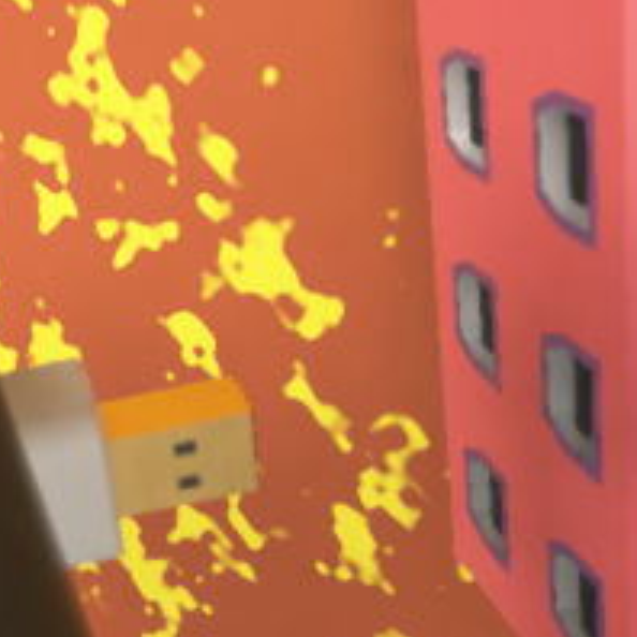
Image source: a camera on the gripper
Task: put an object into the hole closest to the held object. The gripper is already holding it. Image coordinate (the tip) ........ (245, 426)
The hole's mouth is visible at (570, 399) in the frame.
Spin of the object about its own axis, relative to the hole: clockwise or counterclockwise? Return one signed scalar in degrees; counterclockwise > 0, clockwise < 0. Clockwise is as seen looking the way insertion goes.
-10
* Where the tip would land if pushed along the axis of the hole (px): (534, 366)
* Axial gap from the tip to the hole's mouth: 23.5 mm
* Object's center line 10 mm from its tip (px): (126, 450)
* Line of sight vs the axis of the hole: 69°
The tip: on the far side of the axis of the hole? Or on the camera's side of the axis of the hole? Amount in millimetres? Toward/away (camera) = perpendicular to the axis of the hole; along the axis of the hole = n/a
5.6 mm to the far side
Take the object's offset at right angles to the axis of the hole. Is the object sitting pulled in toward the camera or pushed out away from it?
Pushed out away from the camera, 5.6 mm.
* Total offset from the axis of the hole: 6.4 mm
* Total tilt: 0°
